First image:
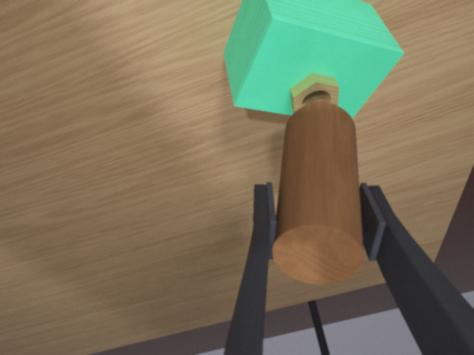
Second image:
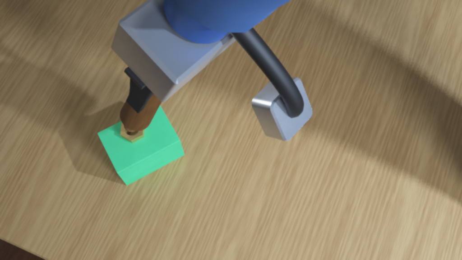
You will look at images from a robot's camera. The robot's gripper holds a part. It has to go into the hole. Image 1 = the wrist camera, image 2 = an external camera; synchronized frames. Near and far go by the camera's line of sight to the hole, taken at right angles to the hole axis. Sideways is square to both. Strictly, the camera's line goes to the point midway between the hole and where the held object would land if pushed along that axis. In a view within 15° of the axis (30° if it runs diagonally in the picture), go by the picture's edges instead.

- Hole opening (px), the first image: [316, 101]
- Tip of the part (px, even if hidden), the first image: [320, 111]
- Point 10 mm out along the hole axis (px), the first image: [321, 114]
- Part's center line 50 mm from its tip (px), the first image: [318, 165]
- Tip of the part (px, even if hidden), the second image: [130, 125]
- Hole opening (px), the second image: [132, 128]
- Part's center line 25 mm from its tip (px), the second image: [136, 115]
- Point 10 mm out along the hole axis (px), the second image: [130, 125]
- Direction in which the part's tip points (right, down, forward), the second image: [-0.40, 0.42, 0.82]
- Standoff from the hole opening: 7.8 mm
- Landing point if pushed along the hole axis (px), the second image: [132, 128]
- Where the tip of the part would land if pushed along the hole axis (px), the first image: [316, 101]
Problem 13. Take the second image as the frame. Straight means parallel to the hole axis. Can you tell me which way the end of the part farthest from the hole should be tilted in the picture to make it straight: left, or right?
Left
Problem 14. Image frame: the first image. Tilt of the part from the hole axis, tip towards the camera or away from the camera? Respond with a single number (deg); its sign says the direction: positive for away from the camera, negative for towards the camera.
+23
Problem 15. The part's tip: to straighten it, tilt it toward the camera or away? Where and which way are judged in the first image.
Toward, by 23°.
